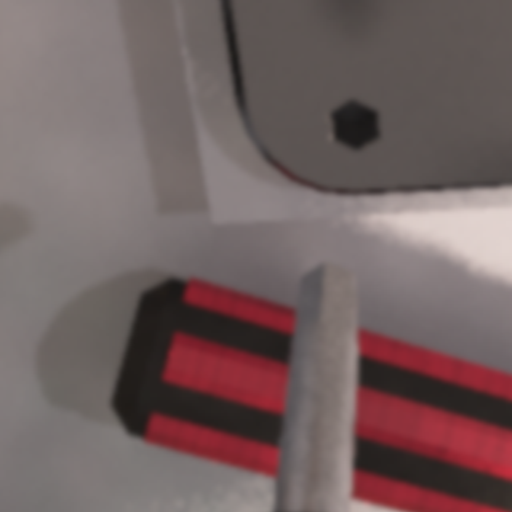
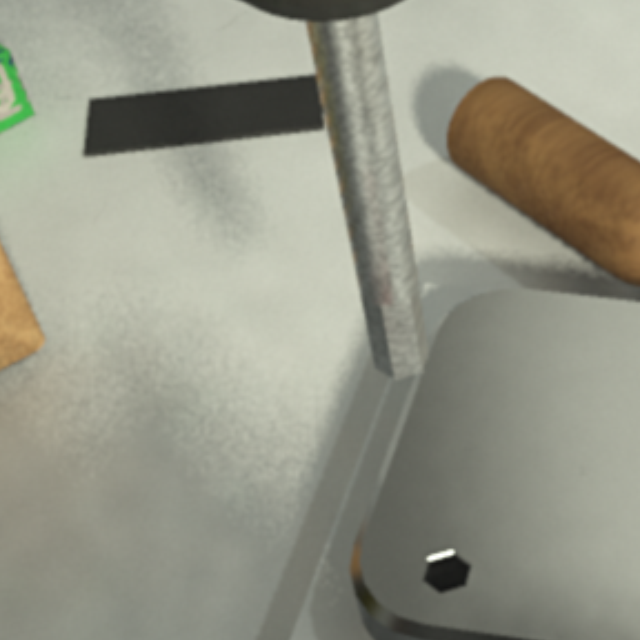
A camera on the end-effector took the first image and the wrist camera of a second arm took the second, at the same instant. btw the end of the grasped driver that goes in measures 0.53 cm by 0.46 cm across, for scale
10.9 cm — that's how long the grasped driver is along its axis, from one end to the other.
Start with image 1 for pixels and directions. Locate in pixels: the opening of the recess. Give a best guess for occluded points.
(354, 126)
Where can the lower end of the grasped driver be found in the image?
(329, 286)
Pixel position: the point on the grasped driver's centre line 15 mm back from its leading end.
(321, 383)
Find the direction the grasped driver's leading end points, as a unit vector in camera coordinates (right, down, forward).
[-0.04, -0.62, 0.78]
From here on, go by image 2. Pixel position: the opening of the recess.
(446, 571)
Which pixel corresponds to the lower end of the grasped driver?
(402, 362)
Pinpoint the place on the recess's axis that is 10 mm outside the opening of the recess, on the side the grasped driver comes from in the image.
(438, 519)
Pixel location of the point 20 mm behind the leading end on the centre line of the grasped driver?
(373, 197)
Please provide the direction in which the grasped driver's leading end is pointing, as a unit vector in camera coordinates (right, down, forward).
[0.00, 0.65, 0.76]
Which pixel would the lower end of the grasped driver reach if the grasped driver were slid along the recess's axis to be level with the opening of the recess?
(438, 567)
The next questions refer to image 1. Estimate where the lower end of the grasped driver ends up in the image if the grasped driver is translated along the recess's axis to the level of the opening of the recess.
(343, 122)
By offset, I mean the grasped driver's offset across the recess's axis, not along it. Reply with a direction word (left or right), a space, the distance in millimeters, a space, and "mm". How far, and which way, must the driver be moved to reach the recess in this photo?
right 1.2 mm
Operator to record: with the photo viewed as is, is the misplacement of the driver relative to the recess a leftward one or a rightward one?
Leftward
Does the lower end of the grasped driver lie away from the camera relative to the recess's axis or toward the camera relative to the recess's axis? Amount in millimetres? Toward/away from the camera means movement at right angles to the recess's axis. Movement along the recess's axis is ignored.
0.3 mm toward
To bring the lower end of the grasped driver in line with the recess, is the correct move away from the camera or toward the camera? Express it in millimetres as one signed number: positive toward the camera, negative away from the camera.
-0.3
